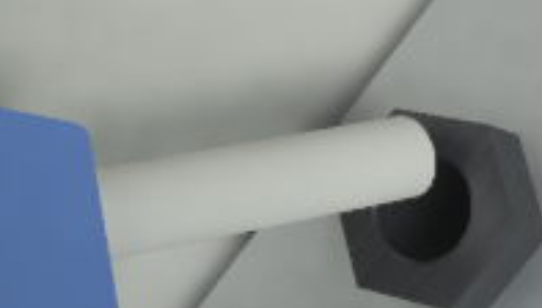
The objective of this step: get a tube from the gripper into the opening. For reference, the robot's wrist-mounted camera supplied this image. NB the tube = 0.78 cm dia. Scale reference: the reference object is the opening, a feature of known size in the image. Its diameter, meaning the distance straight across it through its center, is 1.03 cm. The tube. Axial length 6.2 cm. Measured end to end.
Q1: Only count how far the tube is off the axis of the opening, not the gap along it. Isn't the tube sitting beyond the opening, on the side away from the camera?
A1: Yes

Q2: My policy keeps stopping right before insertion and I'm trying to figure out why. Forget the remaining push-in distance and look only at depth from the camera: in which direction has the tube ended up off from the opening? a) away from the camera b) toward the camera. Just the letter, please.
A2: a

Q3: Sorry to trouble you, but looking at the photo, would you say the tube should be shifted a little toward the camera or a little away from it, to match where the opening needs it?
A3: toward

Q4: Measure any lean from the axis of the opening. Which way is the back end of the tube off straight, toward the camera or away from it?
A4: Away from the camera, by 10°.

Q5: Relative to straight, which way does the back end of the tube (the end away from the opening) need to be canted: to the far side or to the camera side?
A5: Camera side

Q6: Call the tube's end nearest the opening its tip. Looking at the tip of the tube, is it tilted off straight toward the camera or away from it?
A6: Toward

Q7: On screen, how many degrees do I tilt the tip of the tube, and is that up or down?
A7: 20°, down

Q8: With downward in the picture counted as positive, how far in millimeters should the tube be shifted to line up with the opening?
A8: +4 mm

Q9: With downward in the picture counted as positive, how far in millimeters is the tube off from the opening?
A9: -4 mm
